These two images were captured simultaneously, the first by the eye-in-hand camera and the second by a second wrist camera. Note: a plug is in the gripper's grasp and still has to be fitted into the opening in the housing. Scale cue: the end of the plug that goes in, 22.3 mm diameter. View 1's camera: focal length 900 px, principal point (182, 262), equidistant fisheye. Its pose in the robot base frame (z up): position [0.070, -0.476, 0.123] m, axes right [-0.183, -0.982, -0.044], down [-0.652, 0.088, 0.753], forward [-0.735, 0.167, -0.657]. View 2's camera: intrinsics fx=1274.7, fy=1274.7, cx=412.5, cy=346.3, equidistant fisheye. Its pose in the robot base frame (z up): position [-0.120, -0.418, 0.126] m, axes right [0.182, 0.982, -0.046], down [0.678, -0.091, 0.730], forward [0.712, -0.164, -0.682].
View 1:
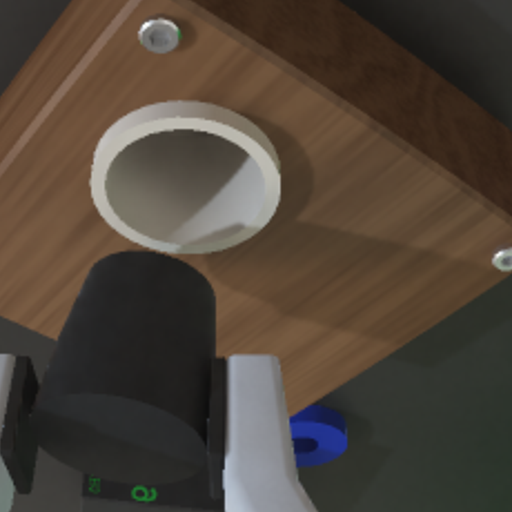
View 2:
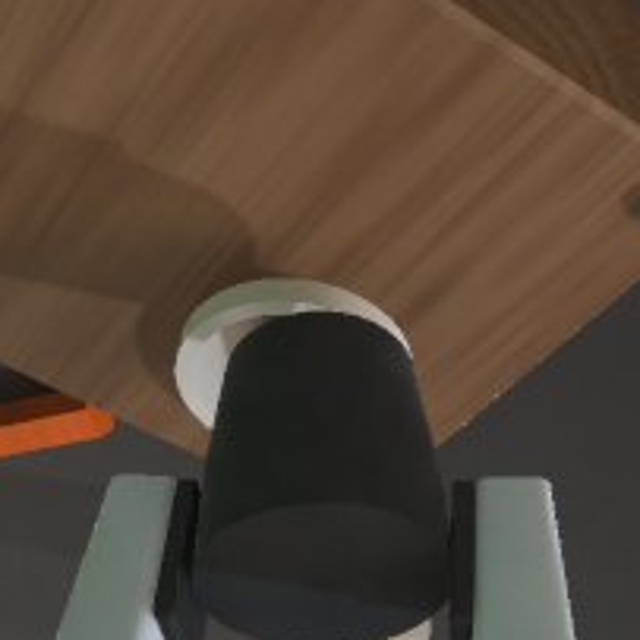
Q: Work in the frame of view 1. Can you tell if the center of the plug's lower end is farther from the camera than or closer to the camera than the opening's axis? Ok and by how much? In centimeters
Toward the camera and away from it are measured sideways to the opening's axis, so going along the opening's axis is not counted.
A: 1.22 cm farther

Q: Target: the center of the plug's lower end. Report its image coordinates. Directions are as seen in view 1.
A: (150, 294)

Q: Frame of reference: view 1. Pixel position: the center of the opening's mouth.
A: (185, 190)

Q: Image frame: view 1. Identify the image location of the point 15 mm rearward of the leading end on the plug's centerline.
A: (130, 380)

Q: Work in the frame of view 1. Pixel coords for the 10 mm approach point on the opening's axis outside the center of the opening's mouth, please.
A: (182, 242)

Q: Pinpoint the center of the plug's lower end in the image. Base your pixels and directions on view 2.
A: (319, 378)

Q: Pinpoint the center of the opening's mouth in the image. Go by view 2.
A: (292, 385)

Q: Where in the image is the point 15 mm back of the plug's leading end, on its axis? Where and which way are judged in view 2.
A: (322, 495)

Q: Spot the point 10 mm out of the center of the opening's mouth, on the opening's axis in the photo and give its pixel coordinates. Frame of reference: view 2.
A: (282, 454)

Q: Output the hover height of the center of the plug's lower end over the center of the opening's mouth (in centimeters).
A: 0.93

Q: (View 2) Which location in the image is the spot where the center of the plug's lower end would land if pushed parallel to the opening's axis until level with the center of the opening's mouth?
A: (327, 312)

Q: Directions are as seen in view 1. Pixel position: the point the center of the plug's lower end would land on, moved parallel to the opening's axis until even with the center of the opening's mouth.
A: (154, 246)

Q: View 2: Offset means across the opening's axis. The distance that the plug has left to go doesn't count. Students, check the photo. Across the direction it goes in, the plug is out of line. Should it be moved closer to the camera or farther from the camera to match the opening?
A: Farther

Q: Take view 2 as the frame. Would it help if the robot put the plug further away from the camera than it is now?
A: Yes
